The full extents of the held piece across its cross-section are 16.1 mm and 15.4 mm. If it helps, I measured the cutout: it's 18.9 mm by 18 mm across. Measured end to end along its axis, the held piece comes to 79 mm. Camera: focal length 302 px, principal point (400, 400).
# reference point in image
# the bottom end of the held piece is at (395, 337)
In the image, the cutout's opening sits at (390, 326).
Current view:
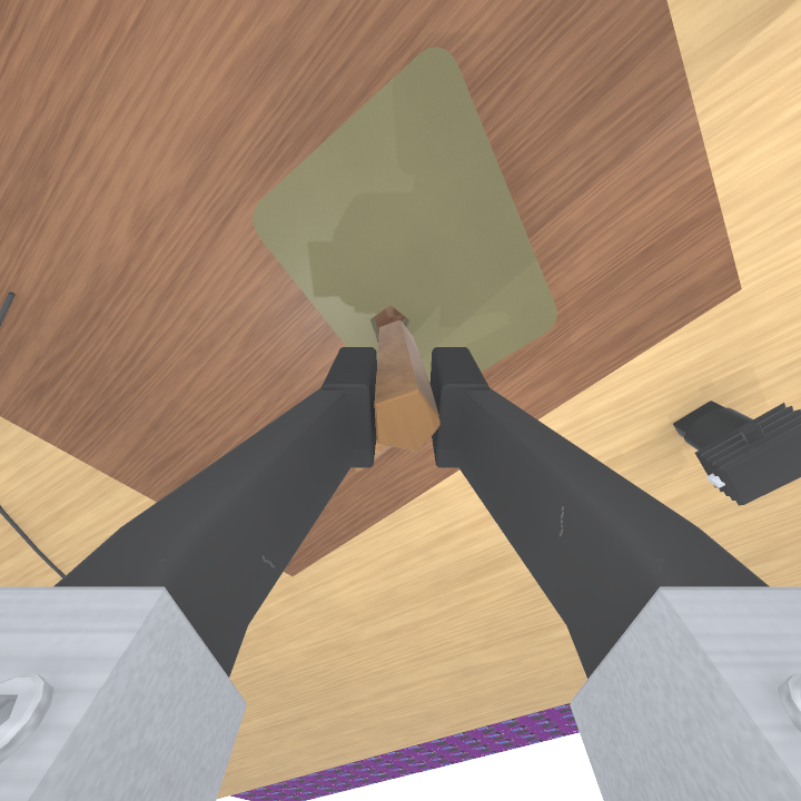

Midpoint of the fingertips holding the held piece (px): (403, 384)
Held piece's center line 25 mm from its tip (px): (397, 353)
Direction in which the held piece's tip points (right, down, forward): [-0.05, -0.43, 0.90]
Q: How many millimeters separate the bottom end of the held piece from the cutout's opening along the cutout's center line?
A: Hard to tell when looking along the axis: roughly 0 to 10 mm. A look from the side would help.
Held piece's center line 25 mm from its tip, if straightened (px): (396, 356)
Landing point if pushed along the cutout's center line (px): (394, 332)
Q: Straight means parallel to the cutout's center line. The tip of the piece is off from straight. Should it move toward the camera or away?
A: toward
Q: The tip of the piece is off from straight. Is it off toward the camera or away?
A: away
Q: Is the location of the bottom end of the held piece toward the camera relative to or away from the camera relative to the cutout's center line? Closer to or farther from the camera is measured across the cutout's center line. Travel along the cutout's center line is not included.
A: Away
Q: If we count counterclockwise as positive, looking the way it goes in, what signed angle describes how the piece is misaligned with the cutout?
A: -15.2°
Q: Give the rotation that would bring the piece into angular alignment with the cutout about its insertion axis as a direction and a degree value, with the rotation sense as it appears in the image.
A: anticlockwise 15.2 deg
